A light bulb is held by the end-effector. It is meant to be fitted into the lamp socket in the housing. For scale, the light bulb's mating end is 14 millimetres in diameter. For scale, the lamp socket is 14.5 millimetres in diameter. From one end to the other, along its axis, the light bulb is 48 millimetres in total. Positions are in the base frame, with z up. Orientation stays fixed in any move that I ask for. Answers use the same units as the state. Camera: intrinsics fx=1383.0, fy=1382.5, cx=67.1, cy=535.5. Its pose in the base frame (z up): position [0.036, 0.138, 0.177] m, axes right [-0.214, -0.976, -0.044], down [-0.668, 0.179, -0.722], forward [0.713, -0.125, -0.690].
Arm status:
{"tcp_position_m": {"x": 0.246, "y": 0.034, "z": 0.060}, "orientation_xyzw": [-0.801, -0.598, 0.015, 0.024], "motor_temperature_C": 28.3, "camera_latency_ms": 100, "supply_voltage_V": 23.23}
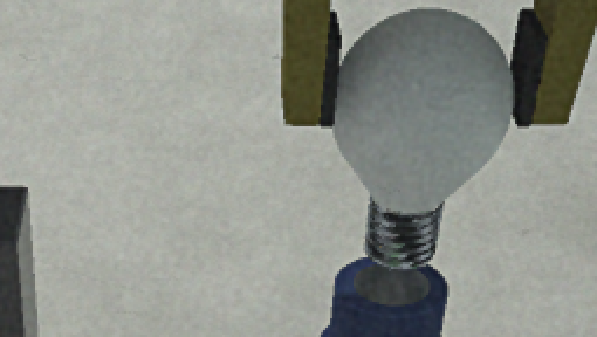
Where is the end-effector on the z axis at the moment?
0.060 m
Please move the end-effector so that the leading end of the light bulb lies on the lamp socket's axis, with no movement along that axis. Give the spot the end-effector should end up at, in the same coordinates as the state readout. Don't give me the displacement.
{"x": 0.242, "y": 0.037, "z": 0.060}
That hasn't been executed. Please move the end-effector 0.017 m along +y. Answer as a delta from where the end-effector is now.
{"x": 0.000, "y": 0.017, "z": 0.000}
